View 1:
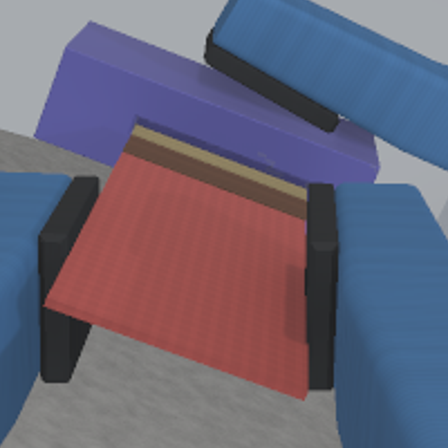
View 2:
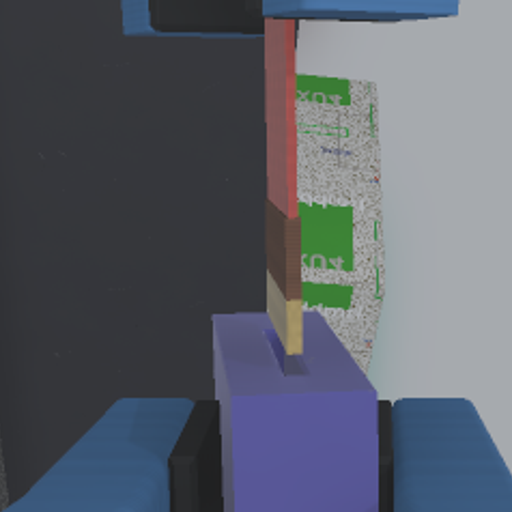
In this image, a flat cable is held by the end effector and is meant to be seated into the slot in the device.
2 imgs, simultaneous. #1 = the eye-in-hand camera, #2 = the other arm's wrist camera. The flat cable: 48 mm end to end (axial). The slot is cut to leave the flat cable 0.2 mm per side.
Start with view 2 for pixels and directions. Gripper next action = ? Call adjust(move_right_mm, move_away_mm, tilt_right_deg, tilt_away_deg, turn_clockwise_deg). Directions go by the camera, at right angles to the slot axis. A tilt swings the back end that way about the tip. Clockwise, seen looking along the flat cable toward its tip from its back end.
adjust(0.0, 0.0, 0, 0, 0)

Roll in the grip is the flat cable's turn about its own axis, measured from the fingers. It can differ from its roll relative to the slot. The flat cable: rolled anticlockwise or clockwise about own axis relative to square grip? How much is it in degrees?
19.8° clockwise
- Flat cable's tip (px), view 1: (219, 162)
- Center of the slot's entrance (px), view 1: (220, 158)
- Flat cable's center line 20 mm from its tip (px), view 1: (206, 222)
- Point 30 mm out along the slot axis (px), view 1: (198, 256)
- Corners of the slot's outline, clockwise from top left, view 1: (136, 118), (309, 184), (303, 197), (131, 131)
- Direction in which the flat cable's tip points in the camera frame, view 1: [0.00, -0.26, 0.97]
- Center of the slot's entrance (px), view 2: (284, 349)
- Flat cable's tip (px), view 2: (283, 331)
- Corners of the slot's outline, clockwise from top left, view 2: (265, 329), (283, 328), (306, 374), (285, 375)
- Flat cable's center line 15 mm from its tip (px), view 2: (280, 142)
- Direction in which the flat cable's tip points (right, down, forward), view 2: [0.00, 0.97, 0.22]
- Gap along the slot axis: 1.5 mm
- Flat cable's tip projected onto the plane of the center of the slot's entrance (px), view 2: (283, 349)
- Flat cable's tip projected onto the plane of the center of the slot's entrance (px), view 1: (220, 158)
